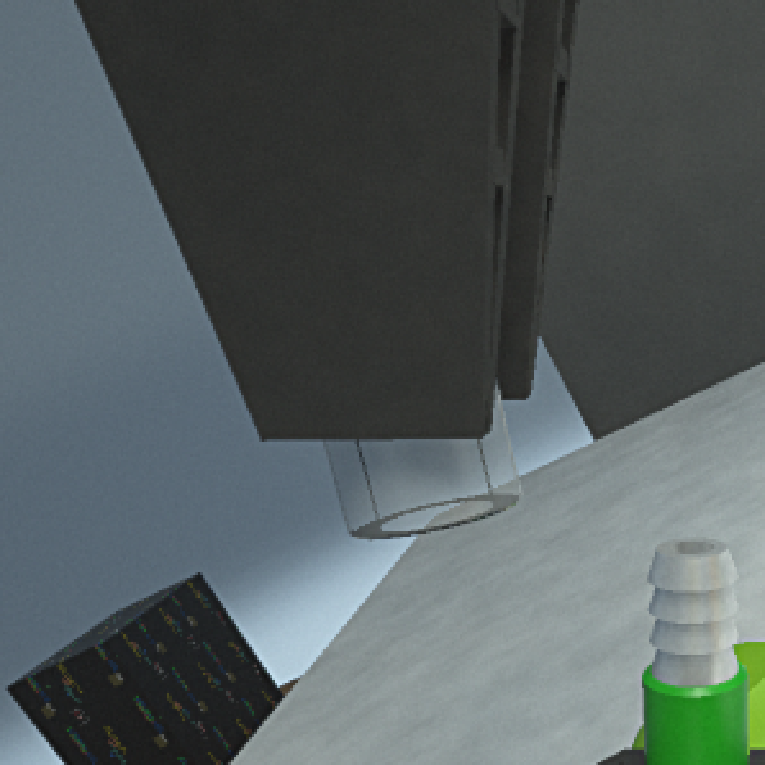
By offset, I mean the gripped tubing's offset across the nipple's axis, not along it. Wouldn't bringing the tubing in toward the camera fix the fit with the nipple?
No
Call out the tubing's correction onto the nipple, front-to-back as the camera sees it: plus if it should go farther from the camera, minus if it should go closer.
+11.0 mm
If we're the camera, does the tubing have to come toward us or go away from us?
away from us
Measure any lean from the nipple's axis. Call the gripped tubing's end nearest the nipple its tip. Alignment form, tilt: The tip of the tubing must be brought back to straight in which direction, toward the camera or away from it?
The tip must be brought back 4° away from the camera.
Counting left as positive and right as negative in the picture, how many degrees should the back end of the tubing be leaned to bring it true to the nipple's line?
-9°
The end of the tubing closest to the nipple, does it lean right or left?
It leans right.
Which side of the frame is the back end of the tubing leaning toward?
Left
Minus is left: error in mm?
-23.1 mm
